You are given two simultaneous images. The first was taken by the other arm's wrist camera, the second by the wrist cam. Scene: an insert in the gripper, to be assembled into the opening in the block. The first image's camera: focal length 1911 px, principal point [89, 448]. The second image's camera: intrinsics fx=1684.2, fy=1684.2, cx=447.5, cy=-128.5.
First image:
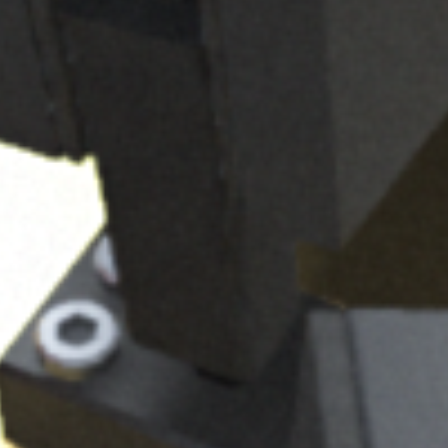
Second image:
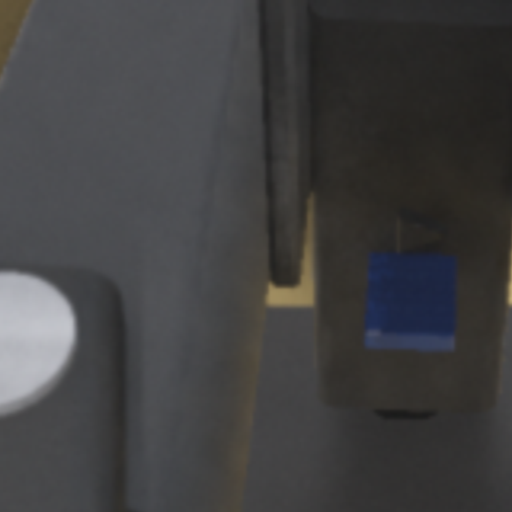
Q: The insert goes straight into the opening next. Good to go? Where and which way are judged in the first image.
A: No. Swing the insert's top 5 deg right, pivoting on its tip. Then guide it straight in.

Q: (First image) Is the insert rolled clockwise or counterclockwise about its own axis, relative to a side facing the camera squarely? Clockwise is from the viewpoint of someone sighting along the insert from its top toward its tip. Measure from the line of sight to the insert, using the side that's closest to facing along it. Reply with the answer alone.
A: clockwise
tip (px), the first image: [220, 363]
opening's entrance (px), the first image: [221, 369]
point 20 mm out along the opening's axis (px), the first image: [216, 180]
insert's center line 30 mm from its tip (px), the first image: [174, 61]
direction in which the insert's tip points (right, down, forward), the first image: [0.15, 0.60, 0.79]
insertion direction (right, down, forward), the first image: [0.07, 0.61, 0.79]
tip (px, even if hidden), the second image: [407, 395]
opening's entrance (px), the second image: [406, 400]
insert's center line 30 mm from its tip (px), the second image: [421, 49]
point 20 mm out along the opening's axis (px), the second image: [389, 199]
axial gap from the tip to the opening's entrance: 0.7 mm
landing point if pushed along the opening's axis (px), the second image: [407, 401]
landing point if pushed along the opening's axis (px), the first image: [220, 369]

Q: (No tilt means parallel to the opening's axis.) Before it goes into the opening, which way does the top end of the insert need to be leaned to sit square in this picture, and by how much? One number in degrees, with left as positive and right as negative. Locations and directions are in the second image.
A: 4°
